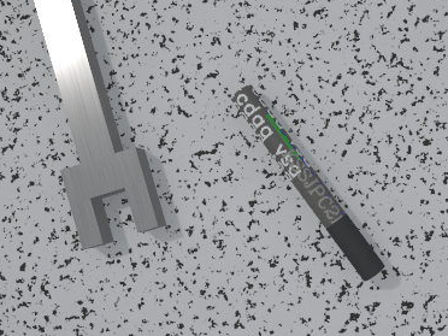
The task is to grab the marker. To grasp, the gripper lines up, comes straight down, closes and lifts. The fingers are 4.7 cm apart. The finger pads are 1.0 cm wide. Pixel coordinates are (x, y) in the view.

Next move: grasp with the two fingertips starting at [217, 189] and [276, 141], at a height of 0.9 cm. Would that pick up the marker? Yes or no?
No
